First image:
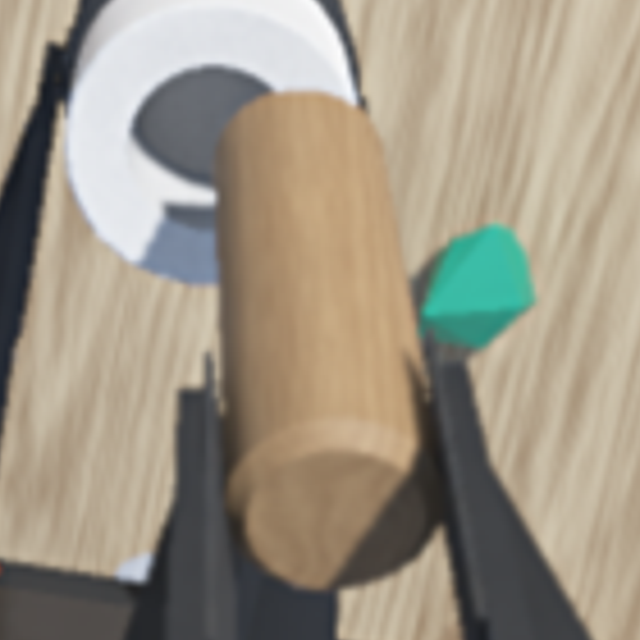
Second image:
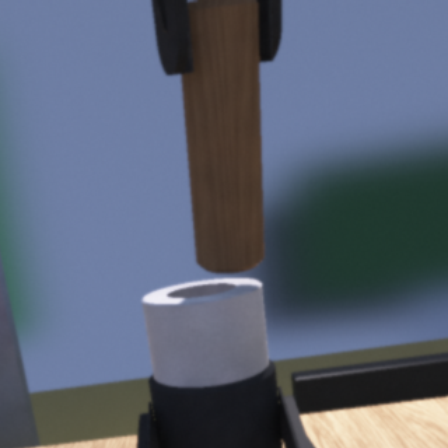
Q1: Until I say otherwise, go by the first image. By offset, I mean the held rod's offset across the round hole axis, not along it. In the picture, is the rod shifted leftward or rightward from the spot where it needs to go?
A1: It's shifted rightward.
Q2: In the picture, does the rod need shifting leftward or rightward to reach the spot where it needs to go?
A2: It needs shifting leftward.
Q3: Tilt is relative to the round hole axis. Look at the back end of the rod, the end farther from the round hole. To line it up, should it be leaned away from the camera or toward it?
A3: Toward it
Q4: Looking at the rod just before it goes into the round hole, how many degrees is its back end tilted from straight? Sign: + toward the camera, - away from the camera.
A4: -11°
